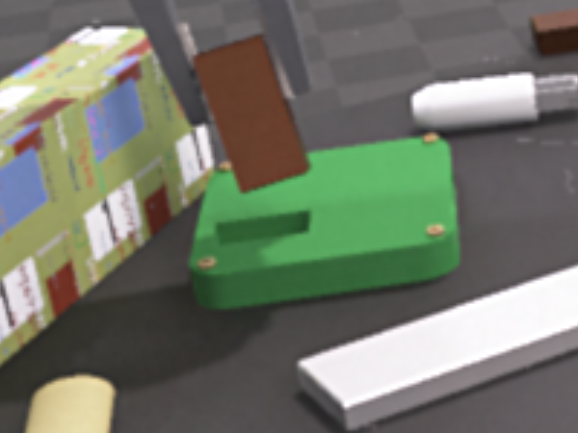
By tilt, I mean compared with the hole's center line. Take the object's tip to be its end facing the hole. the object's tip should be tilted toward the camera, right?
no
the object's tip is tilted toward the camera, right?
yes
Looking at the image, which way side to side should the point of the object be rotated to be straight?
Left
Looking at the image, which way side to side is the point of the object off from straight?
Right
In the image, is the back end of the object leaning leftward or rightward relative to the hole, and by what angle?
Leftward, 8°
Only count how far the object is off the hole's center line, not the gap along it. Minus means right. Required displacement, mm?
6.6 mm
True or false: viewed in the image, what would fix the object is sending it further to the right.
False
